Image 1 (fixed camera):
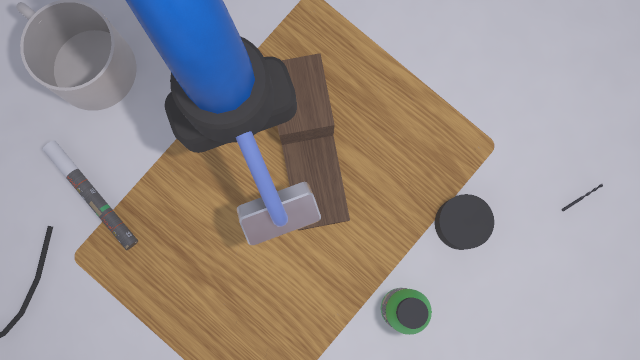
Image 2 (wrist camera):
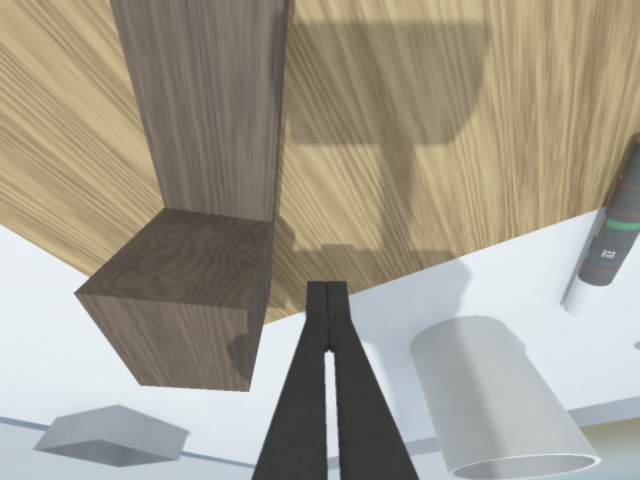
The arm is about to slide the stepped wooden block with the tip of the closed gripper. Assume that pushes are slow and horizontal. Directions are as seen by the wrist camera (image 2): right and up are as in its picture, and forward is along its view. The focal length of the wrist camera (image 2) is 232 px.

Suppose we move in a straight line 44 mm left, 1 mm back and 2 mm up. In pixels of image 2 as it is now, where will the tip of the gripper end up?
(237, 282)

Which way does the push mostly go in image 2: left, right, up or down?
left

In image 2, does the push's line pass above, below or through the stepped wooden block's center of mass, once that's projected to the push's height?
Through it

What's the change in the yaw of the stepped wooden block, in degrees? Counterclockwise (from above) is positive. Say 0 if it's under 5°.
0

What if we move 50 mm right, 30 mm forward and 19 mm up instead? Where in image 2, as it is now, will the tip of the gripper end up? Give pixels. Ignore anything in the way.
(404, 245)

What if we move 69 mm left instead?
(189, 285)

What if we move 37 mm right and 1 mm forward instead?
(400, 284)
